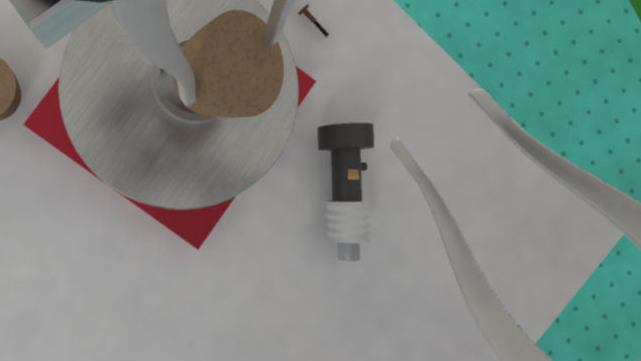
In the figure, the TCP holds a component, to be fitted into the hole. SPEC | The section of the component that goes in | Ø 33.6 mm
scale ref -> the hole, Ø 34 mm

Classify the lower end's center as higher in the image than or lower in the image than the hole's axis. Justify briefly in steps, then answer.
Lower end at (205, 77), hole at (197, 76)
Gap along the axis ≈ 29.3 mm
Pushed straight in, it lands at (194, 93)
Its miss has a component of 16.8 px toward the bottom of the picture
Scale that way ≈ 2.2 px/mm
Offset = 16.8 / 2.2 = 7.6 mm
Answer: Lower

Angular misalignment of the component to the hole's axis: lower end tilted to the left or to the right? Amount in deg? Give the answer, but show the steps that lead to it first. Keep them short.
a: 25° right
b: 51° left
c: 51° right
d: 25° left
Lower end at (205, 77)
20 mm back along its center line: (239, 65)
If it were straight, that would be at (216, 62)
The difference has a component of 24.4 px to the right
At about 2.93 px/mm, that's 24.4 / 2.93 = 8.3 mm
Its upper end leans asin(8.3 / 20) = 25° that way, so its lower end points to the left
Answer: d
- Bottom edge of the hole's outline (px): (197, 113)
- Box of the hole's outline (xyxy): [160, 39, 234, 113]
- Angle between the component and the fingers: 36°
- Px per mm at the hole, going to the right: 2.2
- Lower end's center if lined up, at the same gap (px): (209, 57)
